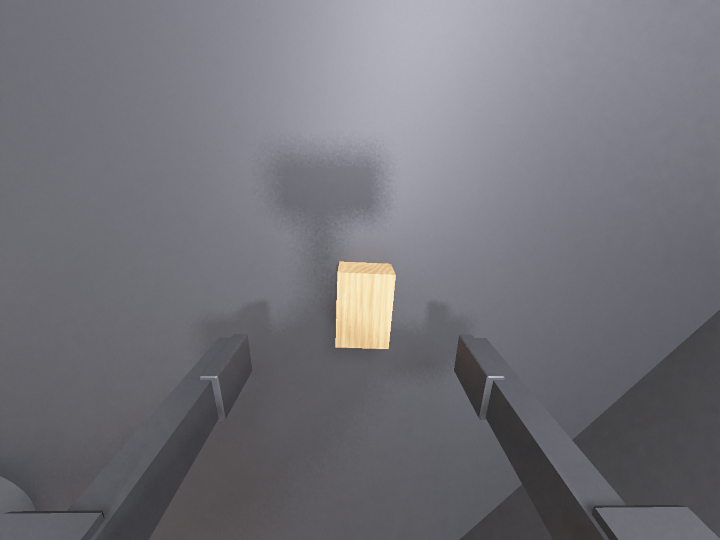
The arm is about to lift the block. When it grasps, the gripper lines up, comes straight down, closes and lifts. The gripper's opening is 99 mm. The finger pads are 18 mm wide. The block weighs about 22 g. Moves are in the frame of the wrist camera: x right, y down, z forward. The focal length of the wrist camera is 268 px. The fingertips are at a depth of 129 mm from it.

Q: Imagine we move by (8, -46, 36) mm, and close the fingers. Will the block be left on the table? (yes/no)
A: no

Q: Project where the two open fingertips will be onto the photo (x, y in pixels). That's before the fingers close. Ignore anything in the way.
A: (287, 259) and (448, 261)

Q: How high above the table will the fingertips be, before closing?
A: 7 mm

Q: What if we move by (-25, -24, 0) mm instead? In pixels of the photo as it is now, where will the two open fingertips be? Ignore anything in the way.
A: (197, 301) and (403, 302)

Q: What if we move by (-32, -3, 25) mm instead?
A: (211, 333) and (384, 334)

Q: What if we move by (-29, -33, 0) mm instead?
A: (189, 283) and (395, 284)

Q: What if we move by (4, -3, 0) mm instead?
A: (258, 347) and (464, 347)

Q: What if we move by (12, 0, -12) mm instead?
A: (266, 361) and (492, 361)

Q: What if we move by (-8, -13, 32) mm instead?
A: (259, 314) and (424, 314)
